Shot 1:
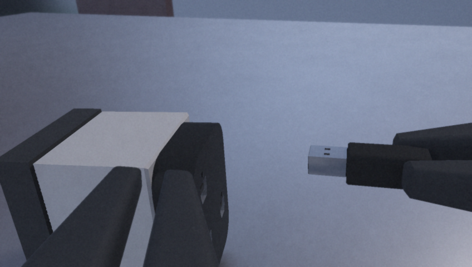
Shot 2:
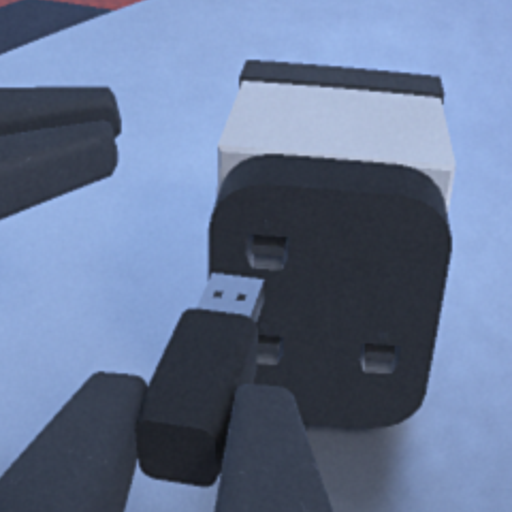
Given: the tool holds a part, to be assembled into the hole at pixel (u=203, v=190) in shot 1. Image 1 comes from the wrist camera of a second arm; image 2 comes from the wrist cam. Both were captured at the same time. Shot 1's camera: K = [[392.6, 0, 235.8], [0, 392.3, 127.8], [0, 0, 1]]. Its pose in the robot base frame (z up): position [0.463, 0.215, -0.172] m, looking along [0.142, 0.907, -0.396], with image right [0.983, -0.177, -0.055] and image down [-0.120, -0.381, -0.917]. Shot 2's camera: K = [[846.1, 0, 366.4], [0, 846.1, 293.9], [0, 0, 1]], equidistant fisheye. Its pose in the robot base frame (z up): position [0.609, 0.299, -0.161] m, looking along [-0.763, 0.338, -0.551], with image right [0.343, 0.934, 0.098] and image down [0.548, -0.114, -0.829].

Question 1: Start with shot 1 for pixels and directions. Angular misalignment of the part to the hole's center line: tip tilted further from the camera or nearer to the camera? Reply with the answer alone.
further
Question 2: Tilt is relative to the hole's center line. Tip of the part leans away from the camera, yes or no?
Yes
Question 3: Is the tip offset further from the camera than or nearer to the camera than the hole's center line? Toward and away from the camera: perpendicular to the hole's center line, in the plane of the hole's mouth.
nearer
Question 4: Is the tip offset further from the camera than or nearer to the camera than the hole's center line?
nearer
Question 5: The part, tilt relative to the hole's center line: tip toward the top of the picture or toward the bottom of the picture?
up
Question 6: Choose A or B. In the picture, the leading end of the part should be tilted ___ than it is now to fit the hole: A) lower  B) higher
A
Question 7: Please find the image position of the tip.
[309, 160]
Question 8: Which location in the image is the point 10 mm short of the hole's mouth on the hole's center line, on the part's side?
[230, 191]
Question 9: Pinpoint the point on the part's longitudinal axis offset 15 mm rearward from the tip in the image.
[356, 163]
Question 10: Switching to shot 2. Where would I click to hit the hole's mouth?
[267, 252]
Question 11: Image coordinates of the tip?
[238, 295]
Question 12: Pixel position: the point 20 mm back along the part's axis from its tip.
[206, 375]
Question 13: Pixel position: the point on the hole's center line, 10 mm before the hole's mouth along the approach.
[262, 279]
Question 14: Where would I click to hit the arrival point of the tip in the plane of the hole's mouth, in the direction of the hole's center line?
[262, 187]
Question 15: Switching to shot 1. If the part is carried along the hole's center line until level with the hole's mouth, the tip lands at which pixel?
[199, 156]
